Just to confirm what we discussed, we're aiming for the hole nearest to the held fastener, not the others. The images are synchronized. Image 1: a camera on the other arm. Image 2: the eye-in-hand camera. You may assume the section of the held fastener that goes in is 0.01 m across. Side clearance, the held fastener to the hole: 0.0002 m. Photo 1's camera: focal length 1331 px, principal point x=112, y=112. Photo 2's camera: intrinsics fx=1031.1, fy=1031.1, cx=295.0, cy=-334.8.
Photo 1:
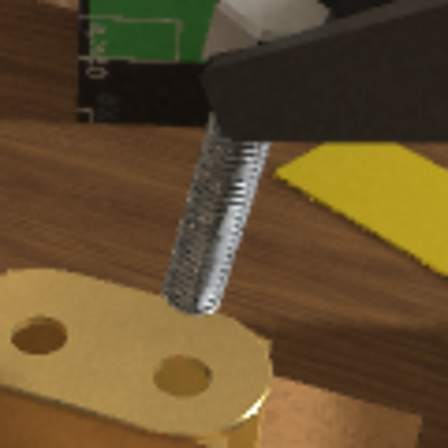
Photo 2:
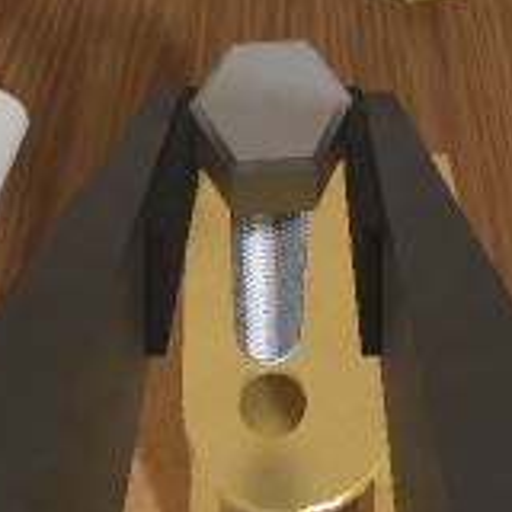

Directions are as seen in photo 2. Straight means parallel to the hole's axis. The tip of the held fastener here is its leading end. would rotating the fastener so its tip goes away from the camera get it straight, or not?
no
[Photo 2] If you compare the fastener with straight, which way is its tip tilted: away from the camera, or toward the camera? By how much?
Away from the camera, 10 degrees
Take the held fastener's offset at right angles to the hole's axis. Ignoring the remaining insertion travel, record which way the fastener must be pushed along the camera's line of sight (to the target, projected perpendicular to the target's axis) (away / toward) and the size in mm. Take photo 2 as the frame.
Away, 0.7 mm
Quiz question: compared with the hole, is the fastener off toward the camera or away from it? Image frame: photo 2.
Toward it
